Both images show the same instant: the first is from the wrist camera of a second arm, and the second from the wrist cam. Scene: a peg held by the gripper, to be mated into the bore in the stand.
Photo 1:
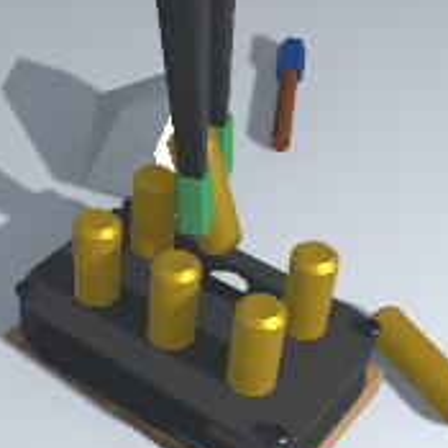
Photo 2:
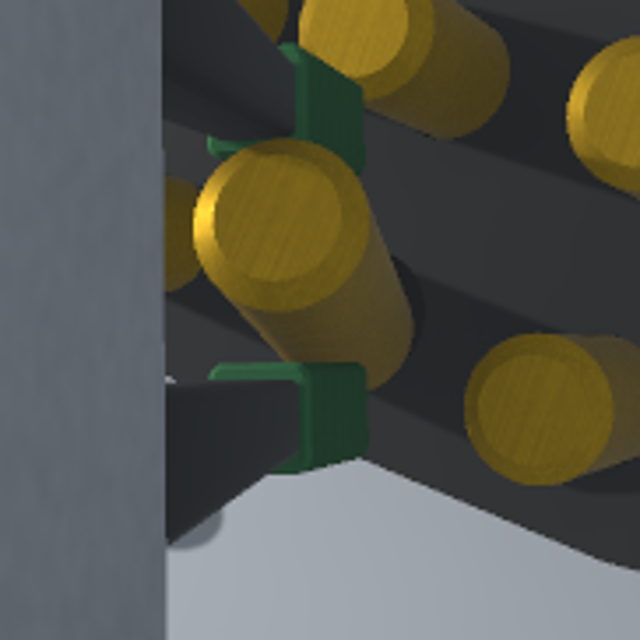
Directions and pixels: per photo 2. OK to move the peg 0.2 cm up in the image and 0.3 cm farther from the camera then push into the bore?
No. Swing the peg's back end 11.5° down in the image and 13.2° farther from the camera, pivoting on its leading end. Then make that move, and guide it straight in.
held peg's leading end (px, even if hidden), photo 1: x=220, y=242
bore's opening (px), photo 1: x=224, y=282
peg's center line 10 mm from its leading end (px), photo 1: x=214, y=220
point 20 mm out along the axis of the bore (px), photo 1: x=230, y=233
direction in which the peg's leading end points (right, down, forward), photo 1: [0.24, 0.63, 0.74]
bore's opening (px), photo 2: x=364, y=311
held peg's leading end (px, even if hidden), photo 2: x=348, y=332
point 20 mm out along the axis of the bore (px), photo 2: x=296, y=307
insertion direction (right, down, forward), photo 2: [0.39, 0.02, 0.92]
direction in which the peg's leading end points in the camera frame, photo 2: [0.15, 0.21, 0.97]
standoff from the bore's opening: 1.4 cm
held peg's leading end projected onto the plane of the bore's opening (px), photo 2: x=390, y=333
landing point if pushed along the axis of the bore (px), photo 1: x=216, y=274
